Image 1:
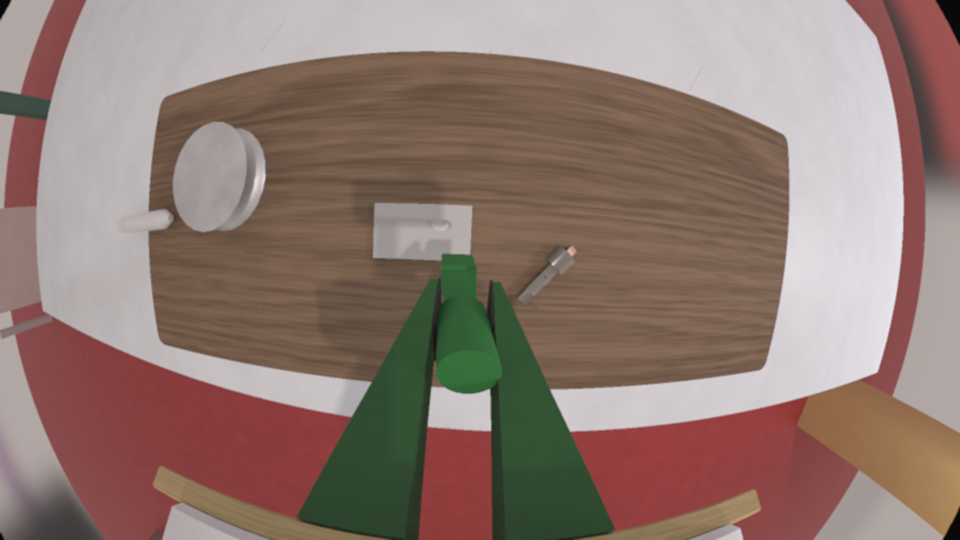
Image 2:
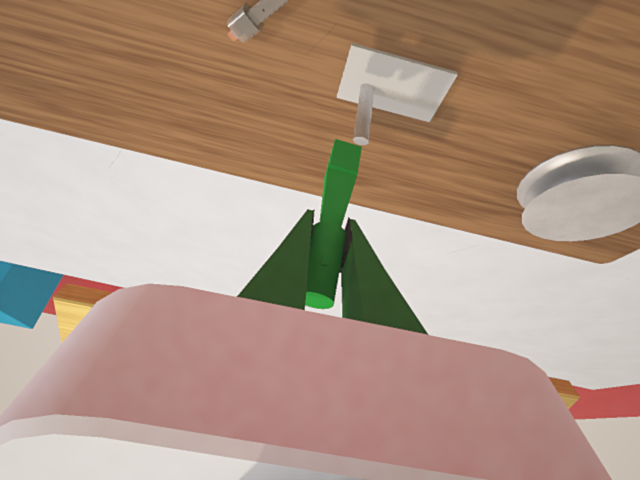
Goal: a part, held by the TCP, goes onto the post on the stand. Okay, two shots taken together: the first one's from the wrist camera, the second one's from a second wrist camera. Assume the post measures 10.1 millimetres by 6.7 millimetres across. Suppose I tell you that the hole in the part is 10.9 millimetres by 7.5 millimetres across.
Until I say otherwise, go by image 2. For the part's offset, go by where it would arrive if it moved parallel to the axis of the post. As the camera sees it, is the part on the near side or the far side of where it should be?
the near side

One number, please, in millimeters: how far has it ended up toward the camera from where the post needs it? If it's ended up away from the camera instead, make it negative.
+20.9 mm

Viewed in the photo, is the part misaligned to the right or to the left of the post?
Left

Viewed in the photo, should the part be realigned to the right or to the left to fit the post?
Right

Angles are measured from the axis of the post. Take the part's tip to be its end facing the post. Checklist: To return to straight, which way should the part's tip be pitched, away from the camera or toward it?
The tip should be pitched 8° toward the camera.

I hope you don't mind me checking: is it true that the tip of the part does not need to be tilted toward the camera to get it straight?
No

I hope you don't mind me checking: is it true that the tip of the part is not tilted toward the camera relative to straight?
Yes

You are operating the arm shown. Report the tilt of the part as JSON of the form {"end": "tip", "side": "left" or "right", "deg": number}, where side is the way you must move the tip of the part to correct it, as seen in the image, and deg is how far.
{"end": "tip", "side": "left", "deg": 2}
